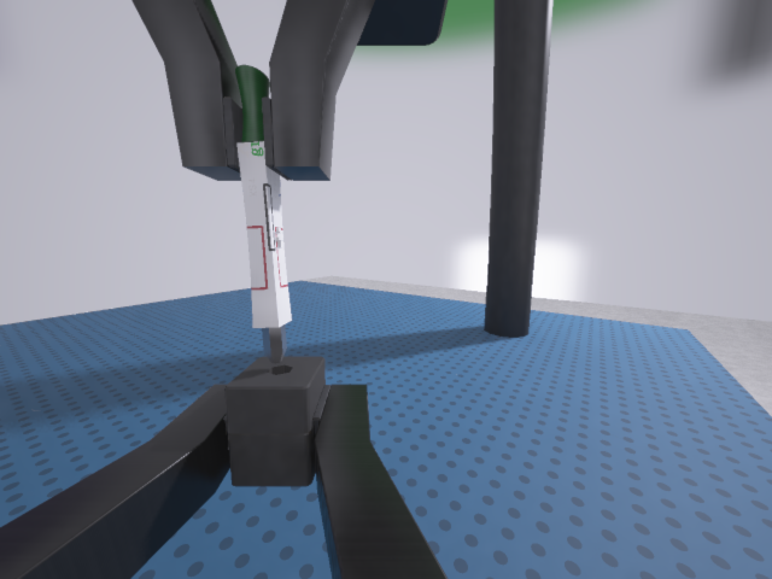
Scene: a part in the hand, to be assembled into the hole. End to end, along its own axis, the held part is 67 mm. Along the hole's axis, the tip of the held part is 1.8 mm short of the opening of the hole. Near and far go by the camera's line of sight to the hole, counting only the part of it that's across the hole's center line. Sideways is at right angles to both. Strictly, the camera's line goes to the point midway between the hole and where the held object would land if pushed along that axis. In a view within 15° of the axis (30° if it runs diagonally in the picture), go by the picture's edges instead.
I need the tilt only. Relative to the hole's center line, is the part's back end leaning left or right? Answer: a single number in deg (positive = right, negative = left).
-1.7
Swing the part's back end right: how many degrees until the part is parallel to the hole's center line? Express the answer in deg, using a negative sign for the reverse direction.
1.7
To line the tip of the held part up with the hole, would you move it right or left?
Right
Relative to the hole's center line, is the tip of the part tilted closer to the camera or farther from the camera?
Closer
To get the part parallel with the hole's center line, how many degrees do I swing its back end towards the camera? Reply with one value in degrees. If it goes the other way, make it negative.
2.7
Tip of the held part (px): (276, 361)
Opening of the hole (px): (280, 369)
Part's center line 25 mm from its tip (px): (268, 261)
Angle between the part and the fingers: 3.4 degrees
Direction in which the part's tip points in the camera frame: [0.04, 0.99, 0.10]
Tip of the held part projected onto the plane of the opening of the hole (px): (276, 368)
